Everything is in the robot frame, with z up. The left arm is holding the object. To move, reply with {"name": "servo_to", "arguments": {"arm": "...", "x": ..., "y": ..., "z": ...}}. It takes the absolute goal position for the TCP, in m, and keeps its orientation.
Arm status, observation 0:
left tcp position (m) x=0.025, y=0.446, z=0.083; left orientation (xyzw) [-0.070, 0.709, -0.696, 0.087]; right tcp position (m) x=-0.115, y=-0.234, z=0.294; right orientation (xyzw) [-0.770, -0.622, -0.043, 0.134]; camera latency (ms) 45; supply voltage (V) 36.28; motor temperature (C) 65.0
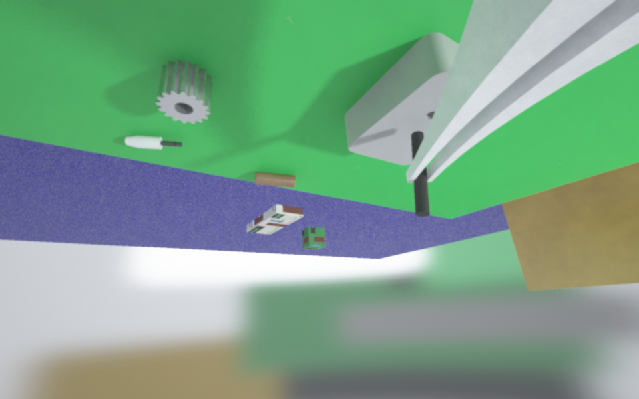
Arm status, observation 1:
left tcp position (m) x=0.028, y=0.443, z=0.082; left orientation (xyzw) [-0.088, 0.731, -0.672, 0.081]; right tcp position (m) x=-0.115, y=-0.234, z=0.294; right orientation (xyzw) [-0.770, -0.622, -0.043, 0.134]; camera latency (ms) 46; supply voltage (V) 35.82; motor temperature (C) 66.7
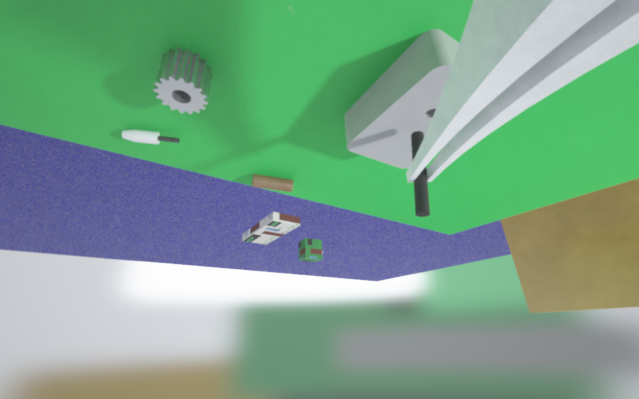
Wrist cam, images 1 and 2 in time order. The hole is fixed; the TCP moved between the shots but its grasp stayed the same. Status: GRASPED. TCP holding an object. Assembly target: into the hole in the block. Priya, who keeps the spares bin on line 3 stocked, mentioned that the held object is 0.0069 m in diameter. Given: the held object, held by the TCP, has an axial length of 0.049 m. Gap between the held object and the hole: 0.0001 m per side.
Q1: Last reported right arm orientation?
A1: [-0.770, -0.622, -0.043, 0.134]
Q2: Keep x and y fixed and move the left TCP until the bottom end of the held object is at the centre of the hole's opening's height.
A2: {"name": "servo_to", "arguments": {"arm": "left", "x": 0.028, "y": 0.443, "z": 0.075}}
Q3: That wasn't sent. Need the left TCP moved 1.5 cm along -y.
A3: {"name": "servo_to", "arguments": {"arm": "left", "x": 0.028, "y": 0.428, "z": 0.082}}
